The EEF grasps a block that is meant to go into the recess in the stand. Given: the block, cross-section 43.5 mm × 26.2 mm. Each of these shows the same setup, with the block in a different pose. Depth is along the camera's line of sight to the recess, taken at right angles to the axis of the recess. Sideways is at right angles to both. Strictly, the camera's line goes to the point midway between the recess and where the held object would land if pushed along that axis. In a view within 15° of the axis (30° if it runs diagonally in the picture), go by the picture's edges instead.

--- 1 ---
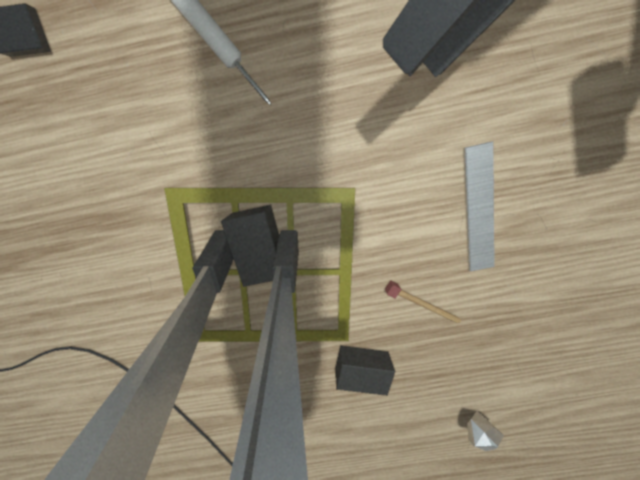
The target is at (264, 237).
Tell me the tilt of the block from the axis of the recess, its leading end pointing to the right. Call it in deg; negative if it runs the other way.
0
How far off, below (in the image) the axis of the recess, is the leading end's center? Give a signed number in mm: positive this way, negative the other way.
-3
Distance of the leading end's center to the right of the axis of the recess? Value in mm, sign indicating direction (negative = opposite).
0
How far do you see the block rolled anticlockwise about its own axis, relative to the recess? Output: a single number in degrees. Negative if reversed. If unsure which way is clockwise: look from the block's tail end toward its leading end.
12

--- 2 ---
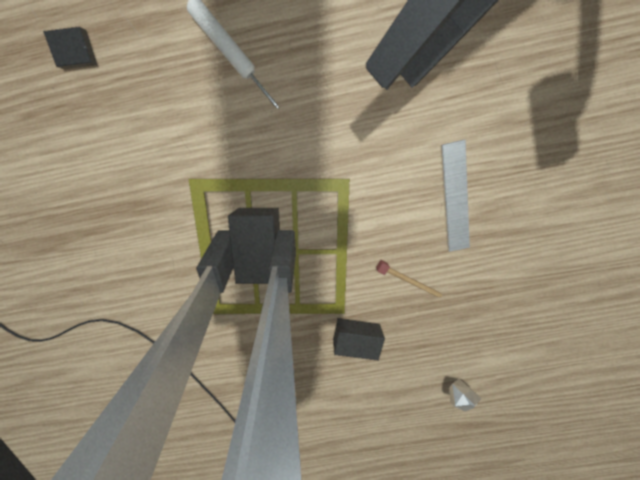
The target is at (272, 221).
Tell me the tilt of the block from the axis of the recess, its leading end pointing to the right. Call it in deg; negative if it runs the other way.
0
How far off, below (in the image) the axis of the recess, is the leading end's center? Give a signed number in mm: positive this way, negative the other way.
0
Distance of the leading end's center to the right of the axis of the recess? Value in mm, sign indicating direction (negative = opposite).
0
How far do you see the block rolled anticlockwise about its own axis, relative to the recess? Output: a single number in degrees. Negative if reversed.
0

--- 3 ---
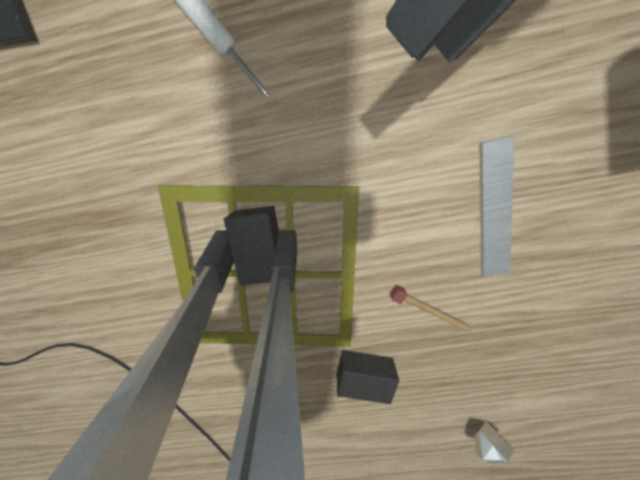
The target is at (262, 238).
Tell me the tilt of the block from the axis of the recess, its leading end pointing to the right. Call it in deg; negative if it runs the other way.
-2
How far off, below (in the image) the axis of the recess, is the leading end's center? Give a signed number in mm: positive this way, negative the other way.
0
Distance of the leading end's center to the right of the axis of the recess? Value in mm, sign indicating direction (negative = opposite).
0
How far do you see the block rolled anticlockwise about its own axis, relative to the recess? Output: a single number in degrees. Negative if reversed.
7

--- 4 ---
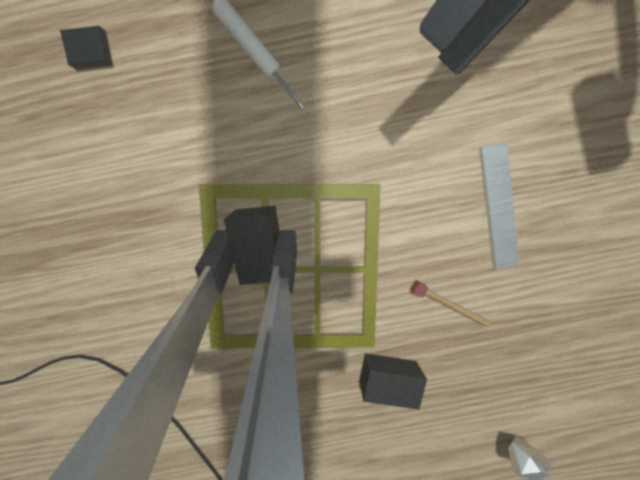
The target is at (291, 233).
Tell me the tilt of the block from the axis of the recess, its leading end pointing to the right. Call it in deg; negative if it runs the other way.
1
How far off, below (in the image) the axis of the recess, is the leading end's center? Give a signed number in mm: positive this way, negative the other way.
1
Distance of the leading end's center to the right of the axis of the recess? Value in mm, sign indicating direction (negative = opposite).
-19
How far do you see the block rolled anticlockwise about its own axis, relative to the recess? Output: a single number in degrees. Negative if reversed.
5

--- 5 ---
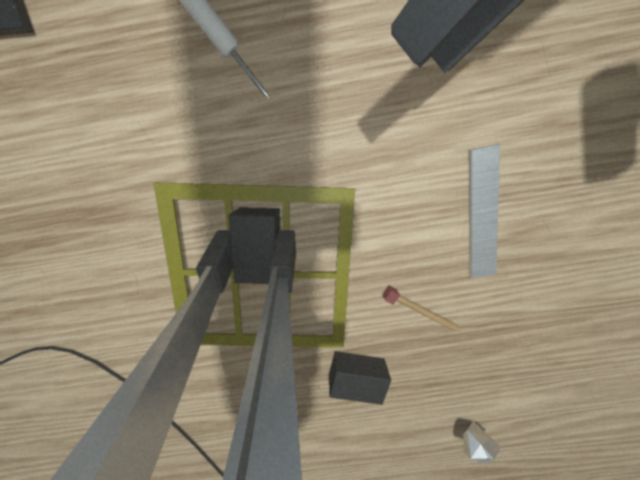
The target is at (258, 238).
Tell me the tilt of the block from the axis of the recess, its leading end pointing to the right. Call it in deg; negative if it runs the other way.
0
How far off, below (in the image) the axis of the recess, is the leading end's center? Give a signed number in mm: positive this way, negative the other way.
0
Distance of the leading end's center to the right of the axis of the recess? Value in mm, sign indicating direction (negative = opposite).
2
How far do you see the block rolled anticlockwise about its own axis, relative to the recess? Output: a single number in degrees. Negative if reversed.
0

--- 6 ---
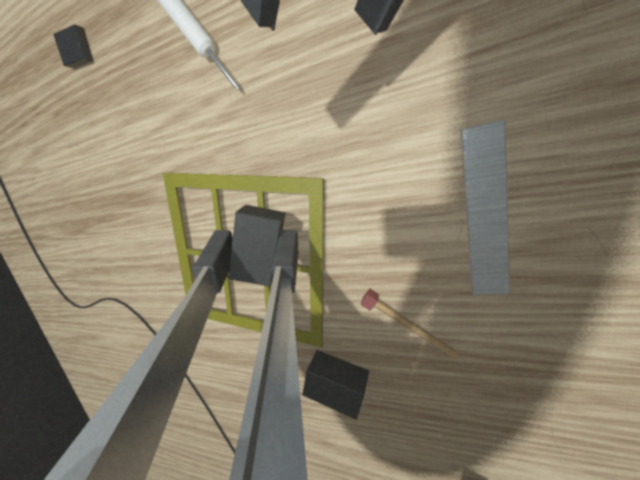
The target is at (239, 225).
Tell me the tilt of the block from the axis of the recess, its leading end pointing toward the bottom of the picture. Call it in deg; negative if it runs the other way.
-9
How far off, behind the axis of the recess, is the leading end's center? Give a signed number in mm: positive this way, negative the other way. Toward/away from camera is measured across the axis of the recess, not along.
-18
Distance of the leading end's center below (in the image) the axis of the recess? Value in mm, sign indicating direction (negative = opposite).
15
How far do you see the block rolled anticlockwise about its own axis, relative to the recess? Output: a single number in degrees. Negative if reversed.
-12

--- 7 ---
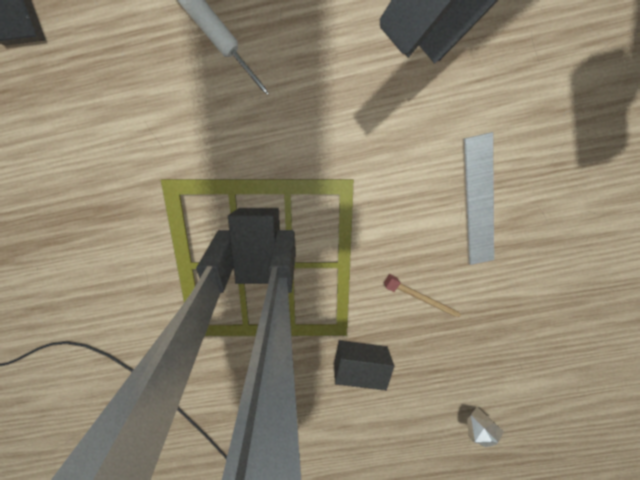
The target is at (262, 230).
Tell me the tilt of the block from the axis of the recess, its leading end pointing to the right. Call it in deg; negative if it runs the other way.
0
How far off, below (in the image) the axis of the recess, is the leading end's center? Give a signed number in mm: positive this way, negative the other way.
3
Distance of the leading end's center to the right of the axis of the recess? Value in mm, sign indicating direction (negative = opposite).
2
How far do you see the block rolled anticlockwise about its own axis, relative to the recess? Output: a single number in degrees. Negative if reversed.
0

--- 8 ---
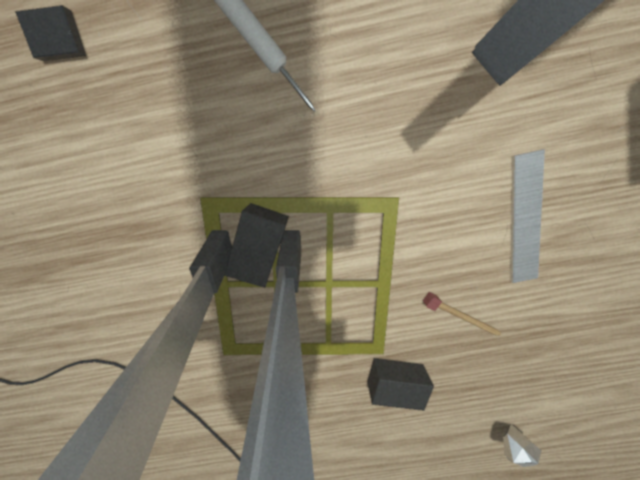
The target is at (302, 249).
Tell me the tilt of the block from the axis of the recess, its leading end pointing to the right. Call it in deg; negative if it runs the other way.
-1
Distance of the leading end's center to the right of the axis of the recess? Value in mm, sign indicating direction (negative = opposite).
-28
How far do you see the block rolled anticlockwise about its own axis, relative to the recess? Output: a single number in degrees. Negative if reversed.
-20
